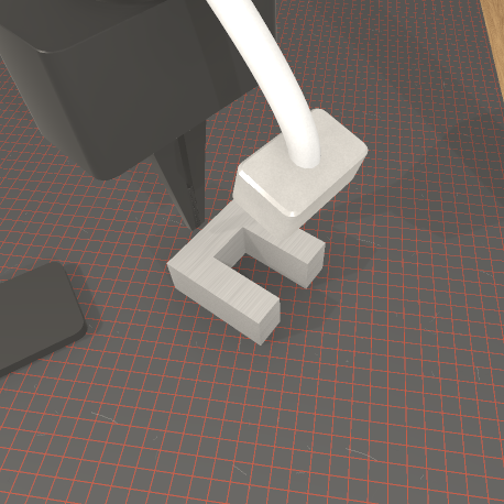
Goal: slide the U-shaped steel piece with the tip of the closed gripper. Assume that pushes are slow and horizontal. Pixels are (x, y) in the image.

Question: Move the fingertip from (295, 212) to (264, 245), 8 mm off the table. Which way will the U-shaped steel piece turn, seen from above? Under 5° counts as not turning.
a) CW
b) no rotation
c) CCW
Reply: b
